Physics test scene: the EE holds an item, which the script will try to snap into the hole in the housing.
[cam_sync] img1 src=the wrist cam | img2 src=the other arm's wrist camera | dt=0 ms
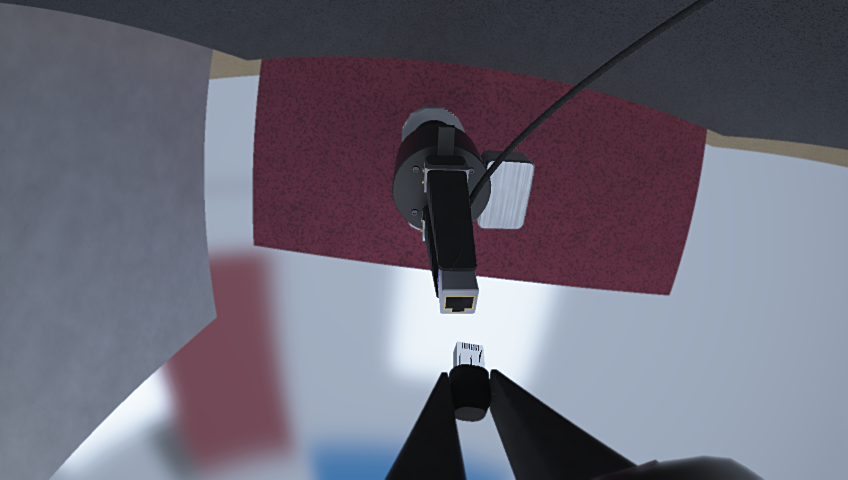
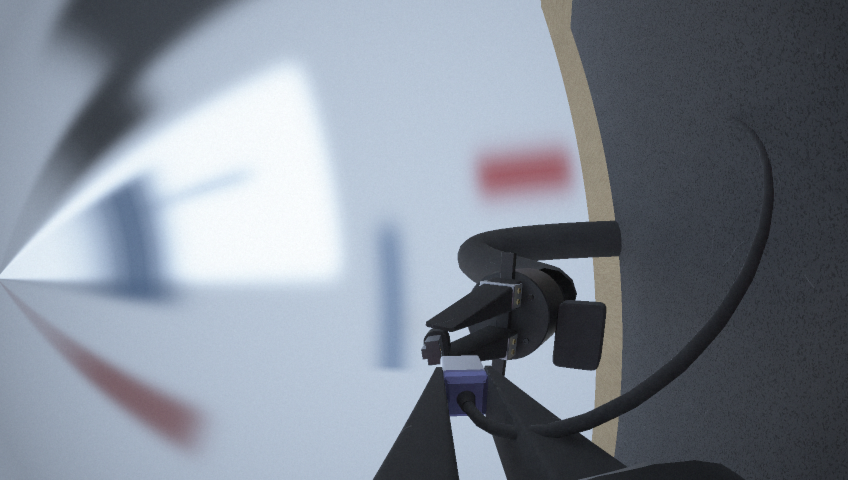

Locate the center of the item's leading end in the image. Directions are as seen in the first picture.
(468, 348)
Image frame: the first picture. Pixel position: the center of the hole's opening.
(459, 302)
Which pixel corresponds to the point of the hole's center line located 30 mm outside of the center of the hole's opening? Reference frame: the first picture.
(467, 357)
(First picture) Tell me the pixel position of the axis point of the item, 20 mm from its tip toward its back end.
(469, 384)
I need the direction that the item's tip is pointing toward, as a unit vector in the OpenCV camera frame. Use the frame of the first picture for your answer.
[0.08, -0.45, 0.89]
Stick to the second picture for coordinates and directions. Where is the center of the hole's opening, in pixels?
(459, 373)
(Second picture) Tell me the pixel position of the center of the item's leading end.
(433, 353)
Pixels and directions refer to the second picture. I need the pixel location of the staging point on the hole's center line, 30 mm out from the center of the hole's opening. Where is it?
(453, 350)
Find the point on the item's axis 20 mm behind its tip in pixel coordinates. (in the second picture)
(437, 344)
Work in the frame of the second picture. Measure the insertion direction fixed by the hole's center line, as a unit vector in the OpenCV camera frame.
[0.00, 0.00, -1.00]
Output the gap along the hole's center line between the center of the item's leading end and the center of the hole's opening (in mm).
18
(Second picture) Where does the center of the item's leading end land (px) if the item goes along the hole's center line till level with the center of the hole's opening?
(434, 367)
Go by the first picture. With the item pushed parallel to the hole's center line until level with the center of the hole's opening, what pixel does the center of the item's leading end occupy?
(463, 318)
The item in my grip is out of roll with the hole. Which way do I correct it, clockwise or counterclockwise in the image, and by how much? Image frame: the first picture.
Counterclockwise, by 9°.
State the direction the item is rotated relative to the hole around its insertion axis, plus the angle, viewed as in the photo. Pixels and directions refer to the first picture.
clockwise, 9°
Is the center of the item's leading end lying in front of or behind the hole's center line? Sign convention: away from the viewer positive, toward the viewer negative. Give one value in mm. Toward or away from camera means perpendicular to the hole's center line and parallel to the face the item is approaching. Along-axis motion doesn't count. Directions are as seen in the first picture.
11
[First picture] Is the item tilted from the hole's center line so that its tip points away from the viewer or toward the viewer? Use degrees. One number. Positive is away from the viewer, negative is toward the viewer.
8
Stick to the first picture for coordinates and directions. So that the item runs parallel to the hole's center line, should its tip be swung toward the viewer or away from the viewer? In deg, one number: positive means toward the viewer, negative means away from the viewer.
8
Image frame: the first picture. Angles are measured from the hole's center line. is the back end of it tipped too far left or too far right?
left
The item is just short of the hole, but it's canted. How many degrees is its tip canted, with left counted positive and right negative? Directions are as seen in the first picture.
-4°
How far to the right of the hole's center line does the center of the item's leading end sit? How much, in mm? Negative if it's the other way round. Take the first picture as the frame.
1
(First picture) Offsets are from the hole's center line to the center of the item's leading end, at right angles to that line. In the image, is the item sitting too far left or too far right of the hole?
Right
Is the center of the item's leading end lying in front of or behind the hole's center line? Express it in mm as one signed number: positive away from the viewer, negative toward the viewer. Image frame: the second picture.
-5
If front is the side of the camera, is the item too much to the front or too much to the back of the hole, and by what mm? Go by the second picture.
Too much to the front, 5 mm.
